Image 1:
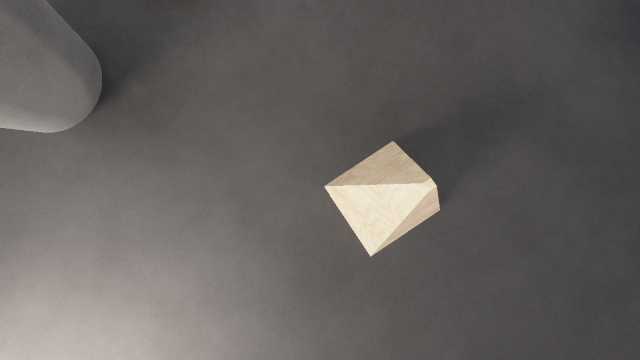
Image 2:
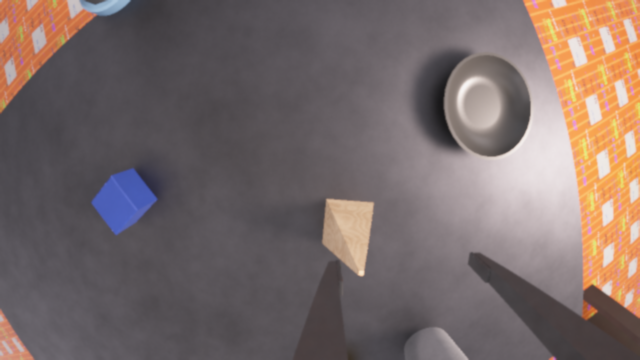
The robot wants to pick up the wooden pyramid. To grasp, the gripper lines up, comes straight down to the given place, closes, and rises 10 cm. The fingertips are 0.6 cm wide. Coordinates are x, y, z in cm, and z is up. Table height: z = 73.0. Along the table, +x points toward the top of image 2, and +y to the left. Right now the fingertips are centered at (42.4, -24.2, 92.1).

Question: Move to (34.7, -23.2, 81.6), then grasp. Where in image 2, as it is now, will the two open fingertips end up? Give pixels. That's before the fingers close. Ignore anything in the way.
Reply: (317, 291) and (386, 288)

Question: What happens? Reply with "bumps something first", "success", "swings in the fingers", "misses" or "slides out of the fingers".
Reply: misses
